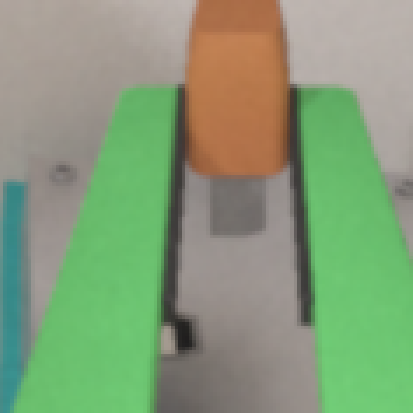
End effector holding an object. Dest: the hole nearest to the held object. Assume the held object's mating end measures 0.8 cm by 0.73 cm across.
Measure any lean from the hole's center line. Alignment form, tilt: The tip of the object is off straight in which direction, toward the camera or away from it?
The tip is off straight by 2.1° away from the camera.

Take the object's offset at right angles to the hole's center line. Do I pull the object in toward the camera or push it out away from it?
Pull it in toward the camera, 1.8 mm.

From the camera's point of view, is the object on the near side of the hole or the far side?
The far side.

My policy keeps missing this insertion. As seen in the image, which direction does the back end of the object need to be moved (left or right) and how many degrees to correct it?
Right, 9.1 degrees

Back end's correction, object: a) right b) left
a

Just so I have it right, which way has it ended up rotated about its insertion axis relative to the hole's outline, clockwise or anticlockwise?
Clockwise

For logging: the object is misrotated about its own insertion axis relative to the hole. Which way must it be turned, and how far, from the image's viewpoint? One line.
counterclockwise 9.0 degrees

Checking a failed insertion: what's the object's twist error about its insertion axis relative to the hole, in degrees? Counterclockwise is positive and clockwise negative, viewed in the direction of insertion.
-9.0°

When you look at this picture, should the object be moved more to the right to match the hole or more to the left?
left

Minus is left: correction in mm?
-6.8 mm
